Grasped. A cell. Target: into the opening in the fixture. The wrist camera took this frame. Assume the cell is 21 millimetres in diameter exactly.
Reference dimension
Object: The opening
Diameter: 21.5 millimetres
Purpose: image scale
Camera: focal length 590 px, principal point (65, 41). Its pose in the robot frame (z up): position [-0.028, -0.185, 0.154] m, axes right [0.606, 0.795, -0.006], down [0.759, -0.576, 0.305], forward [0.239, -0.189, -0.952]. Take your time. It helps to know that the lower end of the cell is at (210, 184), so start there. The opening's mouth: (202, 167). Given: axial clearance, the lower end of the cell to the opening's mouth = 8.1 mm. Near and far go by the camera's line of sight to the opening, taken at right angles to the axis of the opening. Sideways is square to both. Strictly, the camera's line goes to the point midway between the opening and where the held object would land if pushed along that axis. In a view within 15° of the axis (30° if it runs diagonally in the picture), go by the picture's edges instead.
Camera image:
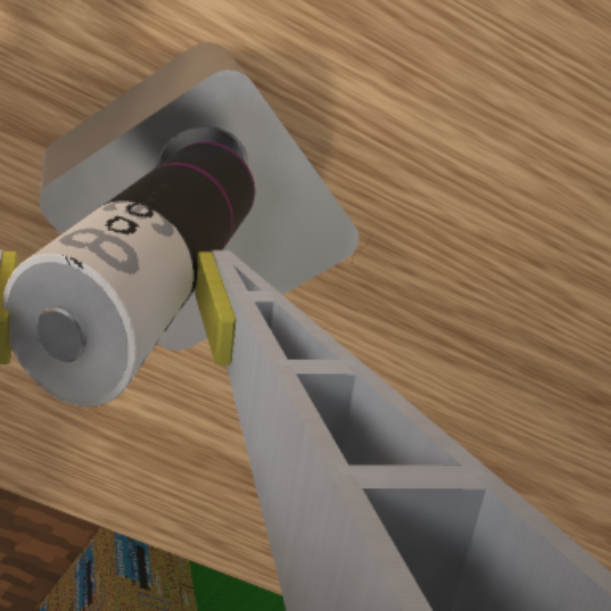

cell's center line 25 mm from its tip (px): (175, 219)
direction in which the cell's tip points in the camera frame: [0.50, -0.07, 0.86]
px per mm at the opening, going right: 4.0
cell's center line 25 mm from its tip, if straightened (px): (239, 252)
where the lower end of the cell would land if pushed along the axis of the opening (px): (203, 167)
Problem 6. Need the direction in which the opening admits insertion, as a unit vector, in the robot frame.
[0.00, 0.00, -1.00]
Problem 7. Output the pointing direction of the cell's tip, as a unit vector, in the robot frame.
[0.45, 0.27, -0.85]
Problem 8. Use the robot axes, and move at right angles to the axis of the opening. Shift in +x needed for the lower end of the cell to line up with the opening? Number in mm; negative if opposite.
0
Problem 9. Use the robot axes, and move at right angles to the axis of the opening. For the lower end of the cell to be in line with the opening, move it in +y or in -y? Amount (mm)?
0 mm
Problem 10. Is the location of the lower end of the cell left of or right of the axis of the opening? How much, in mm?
0 mm
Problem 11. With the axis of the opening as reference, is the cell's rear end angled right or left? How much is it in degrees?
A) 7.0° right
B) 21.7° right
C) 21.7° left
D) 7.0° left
C
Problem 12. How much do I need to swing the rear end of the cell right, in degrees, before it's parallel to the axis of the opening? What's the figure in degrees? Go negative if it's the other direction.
+21.7
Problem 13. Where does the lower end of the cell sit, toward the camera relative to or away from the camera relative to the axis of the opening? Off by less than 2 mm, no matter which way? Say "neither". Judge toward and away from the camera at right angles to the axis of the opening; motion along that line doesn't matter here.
neither
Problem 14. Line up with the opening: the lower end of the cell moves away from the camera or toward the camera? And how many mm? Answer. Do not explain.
0 mm
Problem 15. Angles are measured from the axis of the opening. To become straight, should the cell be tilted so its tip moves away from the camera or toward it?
It should be tilted so its tip moves toward the camera.
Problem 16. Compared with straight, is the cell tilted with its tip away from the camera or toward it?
It's tilted with its tip away from the camera.
